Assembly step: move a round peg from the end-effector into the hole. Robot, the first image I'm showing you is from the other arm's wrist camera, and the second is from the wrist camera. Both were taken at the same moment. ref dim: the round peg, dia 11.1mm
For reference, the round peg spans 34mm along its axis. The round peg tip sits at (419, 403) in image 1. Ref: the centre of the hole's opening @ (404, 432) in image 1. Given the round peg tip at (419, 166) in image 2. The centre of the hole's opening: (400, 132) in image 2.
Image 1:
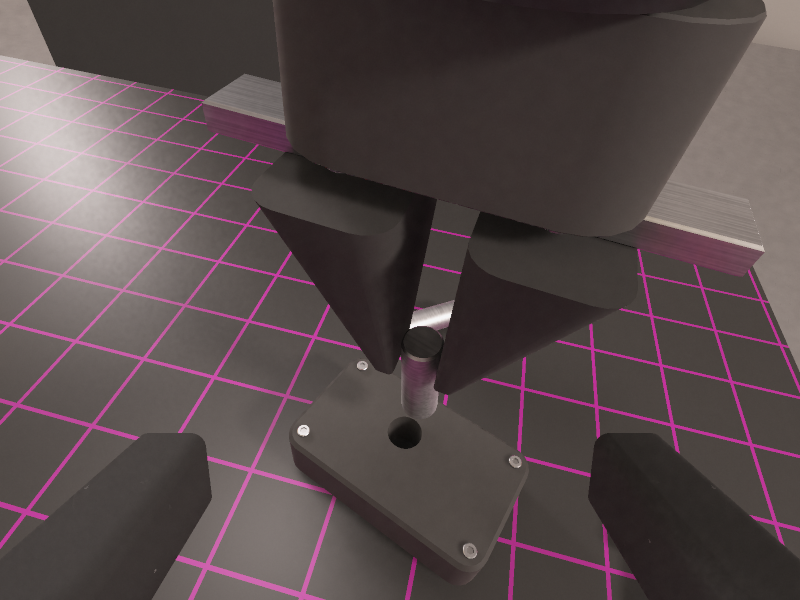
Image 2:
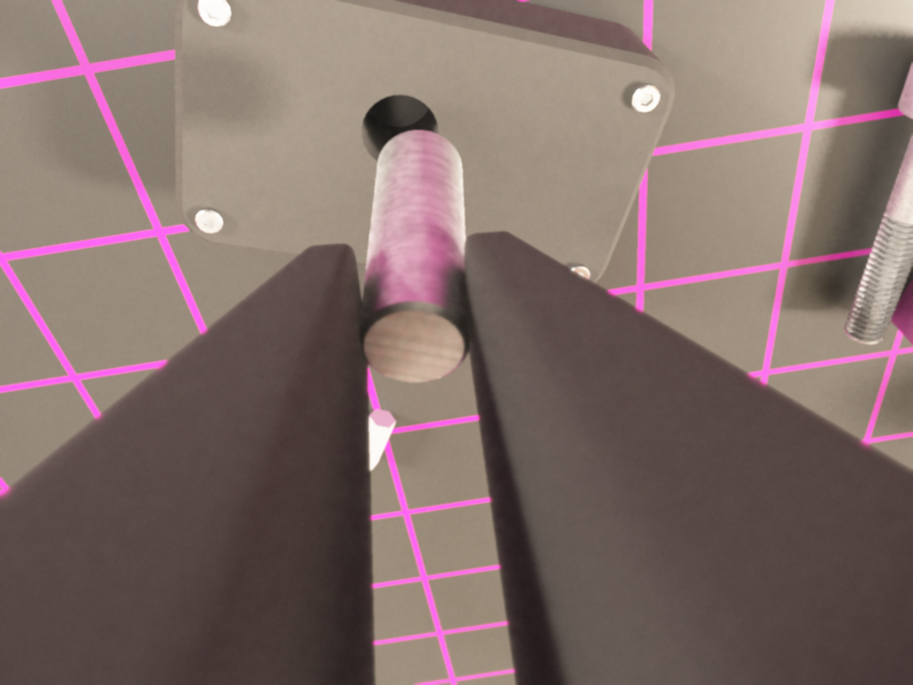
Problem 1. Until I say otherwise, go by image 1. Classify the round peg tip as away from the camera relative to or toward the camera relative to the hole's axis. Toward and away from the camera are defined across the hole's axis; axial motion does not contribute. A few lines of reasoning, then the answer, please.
Image 1: tip at (419, 403), hole at (404, 432)
Image 2: tip at (419, 166), hole at (400, 132)
Let g be the gap along the axis, d the offset away from image 1's camera, and s the offset to the right in image 1
s ≈ 2.6 mm
In image 1 it looks 9.4 mm out along the axis: 0.46 g + 0.89 d - 0.02 s = 9.4
In image 2 it looks 4.3 mm out along the axis: 0.38 g - 0.91 d - 0.13 s = 4.3
Solving: g = 16.8 mm, d = 1.9 mm
=> away

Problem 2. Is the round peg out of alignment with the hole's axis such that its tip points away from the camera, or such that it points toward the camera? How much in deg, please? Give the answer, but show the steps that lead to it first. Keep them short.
If it were straight, the round peg would be seen about 31° from end-on
It's seen about 27° from end-on
Its tail end leans 31 - 27 = 4° toward the camera, so its tip points away from the camera
=> away, 4°

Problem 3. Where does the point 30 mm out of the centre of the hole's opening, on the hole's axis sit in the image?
(414, 384)

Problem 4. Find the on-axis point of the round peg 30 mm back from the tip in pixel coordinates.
(422, 351)

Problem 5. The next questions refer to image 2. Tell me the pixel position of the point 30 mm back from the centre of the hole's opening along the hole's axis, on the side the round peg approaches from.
(406, 233)

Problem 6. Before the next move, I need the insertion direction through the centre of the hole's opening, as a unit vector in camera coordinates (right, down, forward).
[-0.09, -0.62, 0.78]

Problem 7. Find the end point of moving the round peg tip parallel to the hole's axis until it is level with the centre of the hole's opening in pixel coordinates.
(414, 117)

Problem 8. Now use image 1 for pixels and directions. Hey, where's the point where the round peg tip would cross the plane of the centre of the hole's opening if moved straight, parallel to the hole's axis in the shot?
(413, 428)

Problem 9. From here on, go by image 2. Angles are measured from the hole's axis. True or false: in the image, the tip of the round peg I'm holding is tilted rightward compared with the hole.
True

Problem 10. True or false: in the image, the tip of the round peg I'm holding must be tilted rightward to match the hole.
False
